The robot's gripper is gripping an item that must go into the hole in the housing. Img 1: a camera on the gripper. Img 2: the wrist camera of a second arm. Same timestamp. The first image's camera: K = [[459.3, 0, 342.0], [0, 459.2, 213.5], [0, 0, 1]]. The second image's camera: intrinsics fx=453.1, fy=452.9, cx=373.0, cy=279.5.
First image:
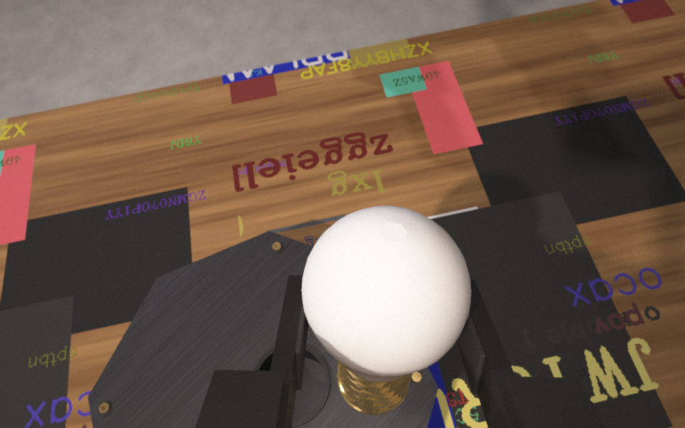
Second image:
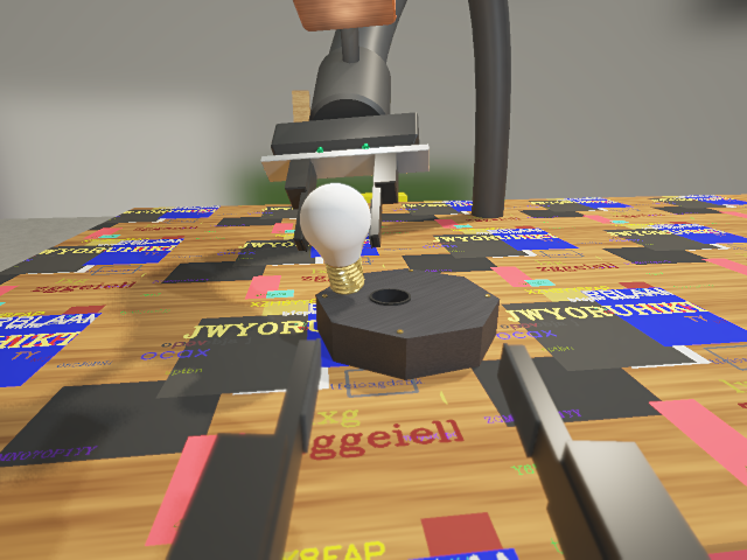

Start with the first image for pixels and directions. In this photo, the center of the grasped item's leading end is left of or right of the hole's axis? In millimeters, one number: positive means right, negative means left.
31.3
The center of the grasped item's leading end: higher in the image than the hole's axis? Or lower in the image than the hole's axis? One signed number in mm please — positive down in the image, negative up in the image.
0.2
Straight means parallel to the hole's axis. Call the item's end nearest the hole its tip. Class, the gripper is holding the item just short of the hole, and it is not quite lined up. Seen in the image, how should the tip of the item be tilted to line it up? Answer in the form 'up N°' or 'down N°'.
up 19.9°
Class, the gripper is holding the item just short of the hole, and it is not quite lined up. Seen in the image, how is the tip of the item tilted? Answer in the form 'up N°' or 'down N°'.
down 19.9°
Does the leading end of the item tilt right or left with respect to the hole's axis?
Left
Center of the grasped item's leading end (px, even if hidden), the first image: [372, 381]
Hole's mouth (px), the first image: [290, 383]
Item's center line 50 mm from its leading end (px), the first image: [383, 299]
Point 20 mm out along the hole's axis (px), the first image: [280, 377]
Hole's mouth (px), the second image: [390, 295]
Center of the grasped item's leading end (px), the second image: [347, 284]
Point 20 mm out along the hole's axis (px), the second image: [390, 269]
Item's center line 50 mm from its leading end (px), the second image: [336, 226]
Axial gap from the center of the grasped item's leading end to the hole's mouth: 8.0 mm
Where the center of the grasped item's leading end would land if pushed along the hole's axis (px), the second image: [347, 294]
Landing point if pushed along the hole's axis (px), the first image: [372, 383]
